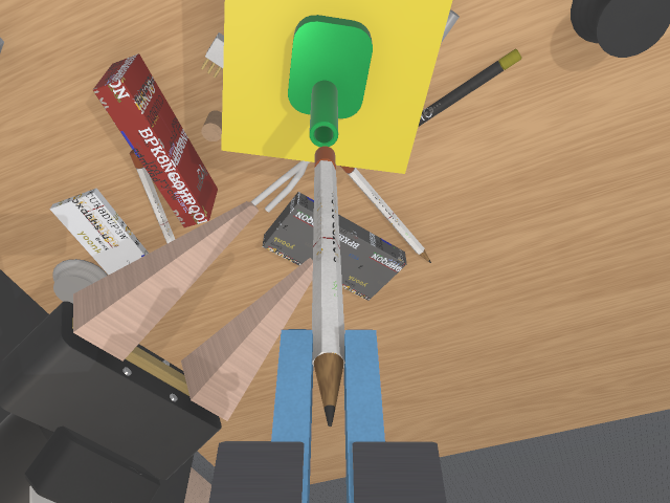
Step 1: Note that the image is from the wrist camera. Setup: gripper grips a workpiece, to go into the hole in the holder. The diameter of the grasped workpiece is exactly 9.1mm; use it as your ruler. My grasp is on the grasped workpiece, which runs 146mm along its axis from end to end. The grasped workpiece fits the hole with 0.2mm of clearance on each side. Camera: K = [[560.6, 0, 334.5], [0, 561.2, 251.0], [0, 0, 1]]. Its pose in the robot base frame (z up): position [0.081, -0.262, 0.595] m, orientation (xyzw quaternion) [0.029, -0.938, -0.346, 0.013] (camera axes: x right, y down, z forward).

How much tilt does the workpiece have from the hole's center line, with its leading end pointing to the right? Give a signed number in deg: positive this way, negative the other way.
-1
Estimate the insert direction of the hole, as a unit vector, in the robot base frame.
[0.00, 0.00, -1.00]
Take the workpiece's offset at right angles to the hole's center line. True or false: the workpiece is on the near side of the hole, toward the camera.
True
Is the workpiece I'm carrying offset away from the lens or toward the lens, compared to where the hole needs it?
It's offset toward the lens.
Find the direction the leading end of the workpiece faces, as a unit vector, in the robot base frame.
[0.01, 0.10, -0.99]
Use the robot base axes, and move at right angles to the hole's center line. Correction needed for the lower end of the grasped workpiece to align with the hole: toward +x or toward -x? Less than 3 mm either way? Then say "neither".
neither
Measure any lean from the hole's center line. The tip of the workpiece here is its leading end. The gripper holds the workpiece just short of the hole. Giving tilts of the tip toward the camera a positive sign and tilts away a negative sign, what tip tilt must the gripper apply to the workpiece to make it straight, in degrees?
+6°
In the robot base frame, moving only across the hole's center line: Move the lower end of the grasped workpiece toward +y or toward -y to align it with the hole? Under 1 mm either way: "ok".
+y
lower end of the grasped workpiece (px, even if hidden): [324, 154]
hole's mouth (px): [323, 135]
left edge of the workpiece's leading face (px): [316, 154]
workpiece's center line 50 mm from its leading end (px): [326, 212]
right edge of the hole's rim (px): [333, 135]
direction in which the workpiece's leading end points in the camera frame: [-0.02, -0.57, 0.82]
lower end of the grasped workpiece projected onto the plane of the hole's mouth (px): [325, 113]
